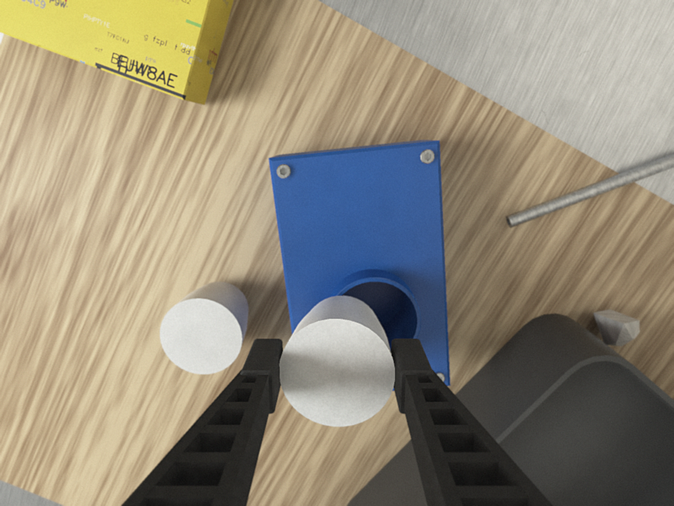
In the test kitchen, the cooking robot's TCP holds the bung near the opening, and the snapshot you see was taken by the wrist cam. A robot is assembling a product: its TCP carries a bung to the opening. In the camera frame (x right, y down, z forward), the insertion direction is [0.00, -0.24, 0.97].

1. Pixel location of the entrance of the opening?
(373, 322)

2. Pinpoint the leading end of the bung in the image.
(342, 331)

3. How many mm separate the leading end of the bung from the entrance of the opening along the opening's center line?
7.6 mm

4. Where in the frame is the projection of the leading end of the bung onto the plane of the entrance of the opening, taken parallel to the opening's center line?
(341, 323)

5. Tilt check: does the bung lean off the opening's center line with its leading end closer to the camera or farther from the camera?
Farther

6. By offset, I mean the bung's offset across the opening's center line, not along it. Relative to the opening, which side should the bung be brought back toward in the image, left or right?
Right

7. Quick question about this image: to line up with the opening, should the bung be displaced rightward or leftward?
It should be displaced rightward.

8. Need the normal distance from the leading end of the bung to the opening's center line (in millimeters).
12.6 mm
